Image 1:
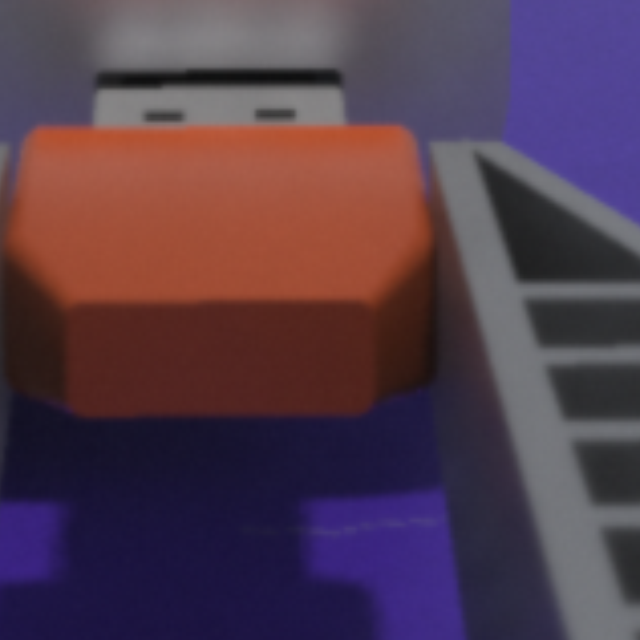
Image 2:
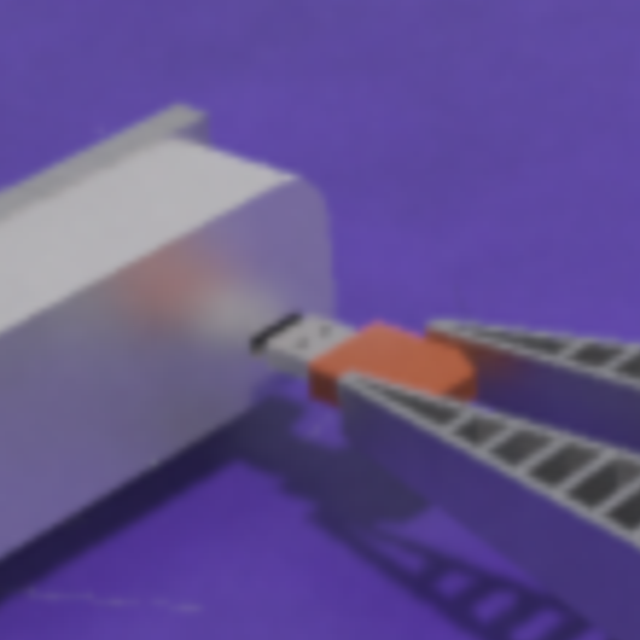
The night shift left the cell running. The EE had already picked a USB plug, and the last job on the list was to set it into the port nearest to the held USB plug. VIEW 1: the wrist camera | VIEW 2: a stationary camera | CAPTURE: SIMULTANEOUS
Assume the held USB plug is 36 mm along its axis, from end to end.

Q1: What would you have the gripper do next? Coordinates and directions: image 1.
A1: It's lined up and straight, so push it straight in.
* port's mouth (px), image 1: (219, 115)
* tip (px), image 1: (219, 131)
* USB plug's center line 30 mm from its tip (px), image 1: (220, 315)
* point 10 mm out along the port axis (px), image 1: (219, 169)
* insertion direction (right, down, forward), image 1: [0.00, -0.21, 0.98]
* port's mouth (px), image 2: (276, 335)
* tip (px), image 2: (289, 340)
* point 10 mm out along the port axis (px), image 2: (321, 351)
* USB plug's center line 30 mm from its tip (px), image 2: (426, 390)
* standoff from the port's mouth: 2.8 mm
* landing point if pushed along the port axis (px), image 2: (276, 335)
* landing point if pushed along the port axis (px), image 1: (219, 116)
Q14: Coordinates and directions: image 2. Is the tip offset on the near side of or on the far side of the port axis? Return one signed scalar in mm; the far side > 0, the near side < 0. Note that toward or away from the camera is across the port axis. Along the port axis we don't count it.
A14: 0.0
